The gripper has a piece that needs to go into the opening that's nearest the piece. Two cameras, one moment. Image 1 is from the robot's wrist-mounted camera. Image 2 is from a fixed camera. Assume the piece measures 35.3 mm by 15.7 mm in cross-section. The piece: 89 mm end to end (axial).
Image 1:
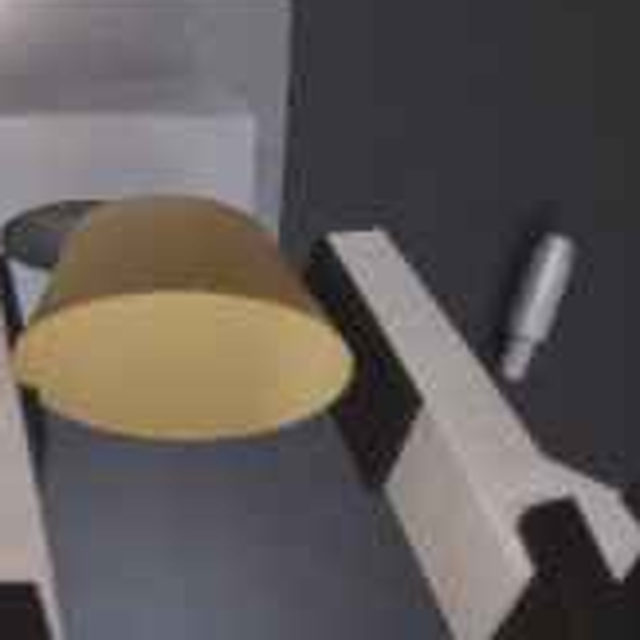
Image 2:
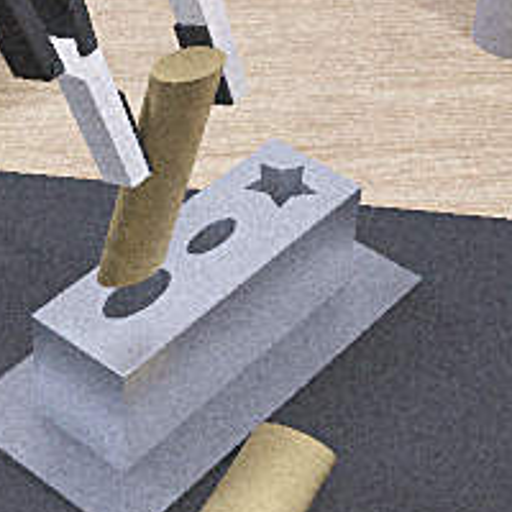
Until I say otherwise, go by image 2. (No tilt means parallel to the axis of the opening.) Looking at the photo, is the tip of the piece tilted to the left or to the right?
To the left.

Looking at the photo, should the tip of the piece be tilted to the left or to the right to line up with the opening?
To the right.

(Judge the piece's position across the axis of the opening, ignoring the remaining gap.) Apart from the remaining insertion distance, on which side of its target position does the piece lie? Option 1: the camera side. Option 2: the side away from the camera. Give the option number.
1

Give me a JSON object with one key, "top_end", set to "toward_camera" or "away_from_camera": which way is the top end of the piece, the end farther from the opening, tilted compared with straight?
{"top_end": "away_from_camera"}

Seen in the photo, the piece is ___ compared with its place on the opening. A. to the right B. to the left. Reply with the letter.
B
